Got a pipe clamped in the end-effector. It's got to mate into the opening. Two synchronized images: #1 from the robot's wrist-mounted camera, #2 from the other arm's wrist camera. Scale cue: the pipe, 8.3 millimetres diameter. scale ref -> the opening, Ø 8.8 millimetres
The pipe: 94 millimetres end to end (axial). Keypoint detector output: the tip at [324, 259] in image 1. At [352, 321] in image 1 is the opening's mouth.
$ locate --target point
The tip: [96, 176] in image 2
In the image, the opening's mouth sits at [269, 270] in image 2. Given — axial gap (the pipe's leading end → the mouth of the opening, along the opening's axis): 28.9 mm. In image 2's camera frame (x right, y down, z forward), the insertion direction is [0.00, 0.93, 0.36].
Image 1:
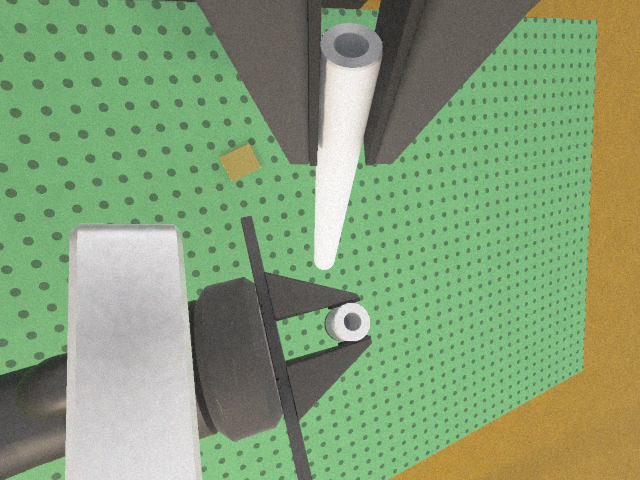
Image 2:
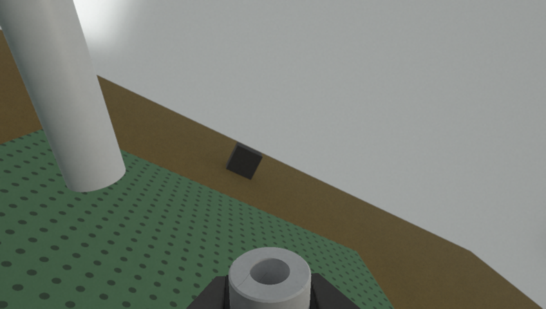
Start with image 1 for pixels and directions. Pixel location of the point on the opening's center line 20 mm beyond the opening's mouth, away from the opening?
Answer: [365, 318]
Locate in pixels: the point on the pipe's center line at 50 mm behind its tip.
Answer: [331, 204]
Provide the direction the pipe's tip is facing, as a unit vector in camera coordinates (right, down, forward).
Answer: [-0.02, 0.34, 0.94]
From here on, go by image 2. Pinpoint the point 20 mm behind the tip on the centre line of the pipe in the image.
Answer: [47, 39]
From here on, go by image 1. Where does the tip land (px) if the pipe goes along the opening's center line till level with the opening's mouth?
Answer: [313, 273]
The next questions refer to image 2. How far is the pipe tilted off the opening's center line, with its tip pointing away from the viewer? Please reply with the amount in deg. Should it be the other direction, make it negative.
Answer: 7
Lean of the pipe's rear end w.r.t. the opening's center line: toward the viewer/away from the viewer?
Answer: toward
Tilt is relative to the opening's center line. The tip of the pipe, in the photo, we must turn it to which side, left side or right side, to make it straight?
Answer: left
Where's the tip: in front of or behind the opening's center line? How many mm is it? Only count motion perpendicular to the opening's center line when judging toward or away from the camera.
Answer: in front, 7.9 mm
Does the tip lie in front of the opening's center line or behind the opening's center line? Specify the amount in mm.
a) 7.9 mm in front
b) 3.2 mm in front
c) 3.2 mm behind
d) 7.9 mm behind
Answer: a
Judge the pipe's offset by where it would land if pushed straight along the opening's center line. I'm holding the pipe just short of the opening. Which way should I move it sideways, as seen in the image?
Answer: Right.
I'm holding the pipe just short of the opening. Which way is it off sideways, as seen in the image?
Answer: Left.
